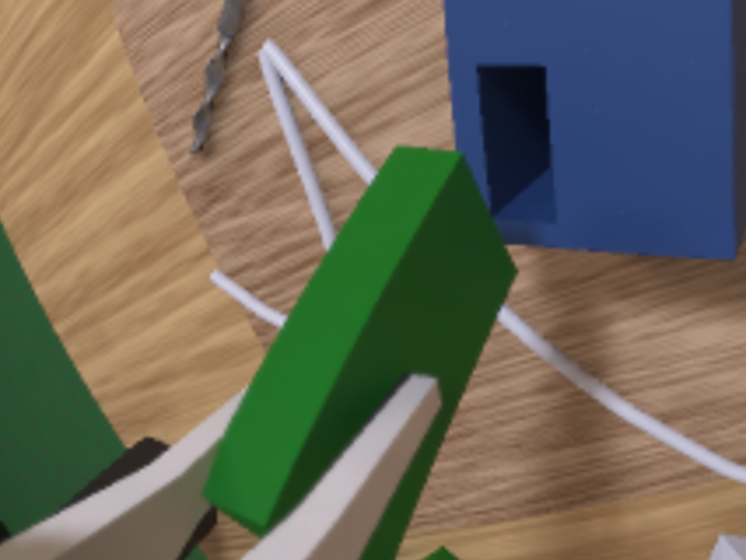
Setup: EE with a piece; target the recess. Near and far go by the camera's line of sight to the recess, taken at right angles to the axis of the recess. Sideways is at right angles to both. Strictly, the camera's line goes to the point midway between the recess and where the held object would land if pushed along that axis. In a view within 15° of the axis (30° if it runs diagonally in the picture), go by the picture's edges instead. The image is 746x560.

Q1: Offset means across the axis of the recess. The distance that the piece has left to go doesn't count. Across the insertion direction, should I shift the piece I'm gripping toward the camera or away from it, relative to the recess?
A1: I should shift it toward the camera.
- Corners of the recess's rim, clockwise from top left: (476, 64), (545, 65), (557, 224), (491, 218)
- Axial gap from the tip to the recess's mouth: 28.5 mm
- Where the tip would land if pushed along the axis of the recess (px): (511, 169)
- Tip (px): (459, 210)
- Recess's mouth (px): (516, 145)
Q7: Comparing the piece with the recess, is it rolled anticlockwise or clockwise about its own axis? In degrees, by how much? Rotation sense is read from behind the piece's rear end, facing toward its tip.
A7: 0 degrees
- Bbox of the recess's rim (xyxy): [476, 64, 557, 224]
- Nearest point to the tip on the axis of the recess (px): (464, 183)
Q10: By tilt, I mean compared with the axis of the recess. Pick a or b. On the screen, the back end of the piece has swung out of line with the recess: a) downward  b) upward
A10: a
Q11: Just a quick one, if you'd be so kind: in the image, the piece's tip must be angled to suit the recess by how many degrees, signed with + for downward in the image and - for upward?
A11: +19°
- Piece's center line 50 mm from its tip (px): (358, 404)
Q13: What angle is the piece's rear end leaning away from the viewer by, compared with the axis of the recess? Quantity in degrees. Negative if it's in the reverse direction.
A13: 21
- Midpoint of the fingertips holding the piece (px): (363, 376)
